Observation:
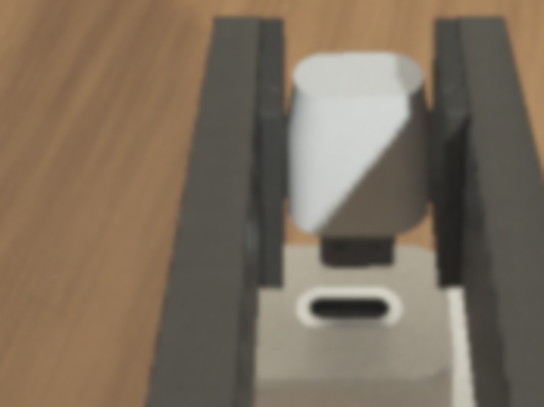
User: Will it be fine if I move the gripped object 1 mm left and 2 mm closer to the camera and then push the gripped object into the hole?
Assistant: Yes. It's already straight, so go ahead.

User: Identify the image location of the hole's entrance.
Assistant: (349, 307)

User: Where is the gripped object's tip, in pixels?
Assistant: (357, 261)

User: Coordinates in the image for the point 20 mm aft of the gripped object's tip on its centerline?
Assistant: (358, 112)

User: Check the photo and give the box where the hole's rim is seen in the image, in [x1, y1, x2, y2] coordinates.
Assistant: [307, 296, 390, 319]

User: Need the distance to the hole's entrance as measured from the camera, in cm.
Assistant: 17.6 cm

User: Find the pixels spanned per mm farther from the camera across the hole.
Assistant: 7.2

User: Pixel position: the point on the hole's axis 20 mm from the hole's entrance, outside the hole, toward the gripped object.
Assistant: (349, 160)

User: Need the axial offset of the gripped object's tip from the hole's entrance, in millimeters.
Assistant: 4 mm

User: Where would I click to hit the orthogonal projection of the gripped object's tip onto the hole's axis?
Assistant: (349, 278)

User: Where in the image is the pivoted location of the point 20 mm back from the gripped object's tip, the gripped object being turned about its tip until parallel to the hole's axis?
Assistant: (359, 112)

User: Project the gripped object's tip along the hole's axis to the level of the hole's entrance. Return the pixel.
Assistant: (357, 290)

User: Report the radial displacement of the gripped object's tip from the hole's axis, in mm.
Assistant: 3 mm
